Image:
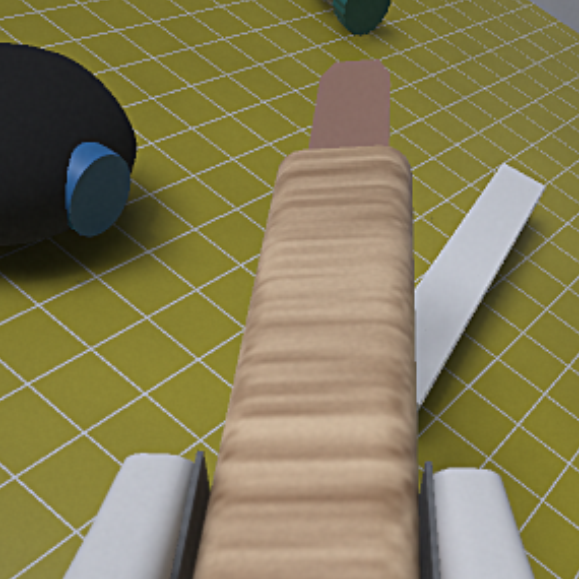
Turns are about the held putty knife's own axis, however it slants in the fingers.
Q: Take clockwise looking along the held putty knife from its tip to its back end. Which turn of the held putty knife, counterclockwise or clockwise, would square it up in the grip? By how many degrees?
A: counterclockwise, 7.5°
